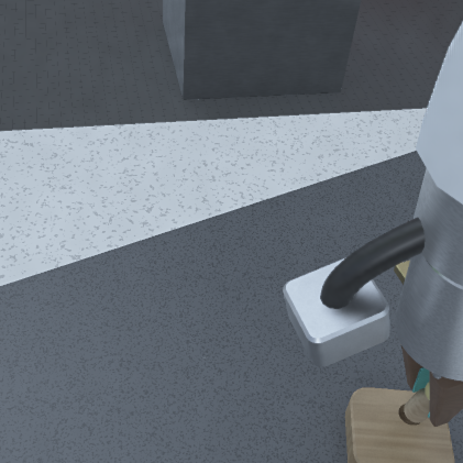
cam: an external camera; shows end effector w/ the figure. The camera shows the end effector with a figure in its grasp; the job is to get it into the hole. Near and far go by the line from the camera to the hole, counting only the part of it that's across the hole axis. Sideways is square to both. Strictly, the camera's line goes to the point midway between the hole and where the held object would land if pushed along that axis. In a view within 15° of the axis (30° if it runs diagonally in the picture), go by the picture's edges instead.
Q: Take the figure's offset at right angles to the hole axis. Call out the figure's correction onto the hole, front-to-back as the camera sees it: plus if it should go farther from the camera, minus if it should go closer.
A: -1 mm

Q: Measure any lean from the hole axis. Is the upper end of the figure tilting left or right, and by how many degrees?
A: Right, 8.9 degrees

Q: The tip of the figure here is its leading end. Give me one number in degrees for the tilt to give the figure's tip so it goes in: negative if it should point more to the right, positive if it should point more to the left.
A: -8.9°

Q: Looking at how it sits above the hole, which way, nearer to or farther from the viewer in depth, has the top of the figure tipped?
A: Toward the viewer

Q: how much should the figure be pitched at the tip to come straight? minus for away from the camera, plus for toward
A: +6.5°

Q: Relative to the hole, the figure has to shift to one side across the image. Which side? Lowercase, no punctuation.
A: left

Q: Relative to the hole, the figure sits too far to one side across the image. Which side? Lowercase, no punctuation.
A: right
